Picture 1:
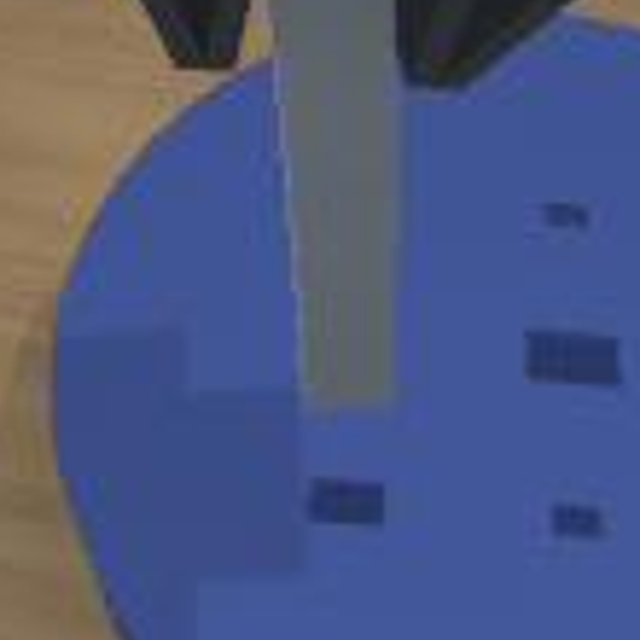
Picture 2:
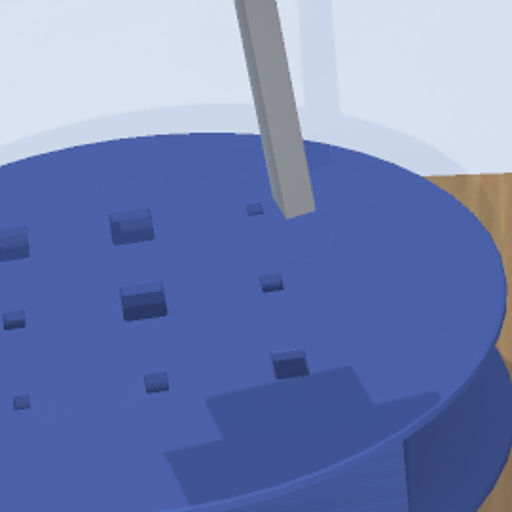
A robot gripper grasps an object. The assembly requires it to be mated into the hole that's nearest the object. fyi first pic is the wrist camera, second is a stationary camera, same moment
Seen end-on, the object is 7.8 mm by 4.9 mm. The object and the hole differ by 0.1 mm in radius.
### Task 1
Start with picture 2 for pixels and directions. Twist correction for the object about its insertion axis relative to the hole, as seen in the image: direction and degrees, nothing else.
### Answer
clockwise 9°
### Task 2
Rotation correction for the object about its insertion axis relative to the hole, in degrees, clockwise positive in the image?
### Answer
+9
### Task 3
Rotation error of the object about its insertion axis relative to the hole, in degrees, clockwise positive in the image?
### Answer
-9
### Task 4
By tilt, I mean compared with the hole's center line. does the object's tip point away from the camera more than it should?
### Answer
yes
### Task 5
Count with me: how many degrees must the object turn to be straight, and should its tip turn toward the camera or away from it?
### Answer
2 degrees, toward the camera.
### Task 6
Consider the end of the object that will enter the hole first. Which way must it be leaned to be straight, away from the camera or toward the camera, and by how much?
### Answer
Toward the camera, 2°
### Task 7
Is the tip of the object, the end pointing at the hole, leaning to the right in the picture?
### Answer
Yes
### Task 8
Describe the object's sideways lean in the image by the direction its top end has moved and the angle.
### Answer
Left, 4°
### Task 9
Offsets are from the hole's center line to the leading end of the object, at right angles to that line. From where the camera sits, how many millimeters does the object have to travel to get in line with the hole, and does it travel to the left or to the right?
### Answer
3.3 mm, to the left
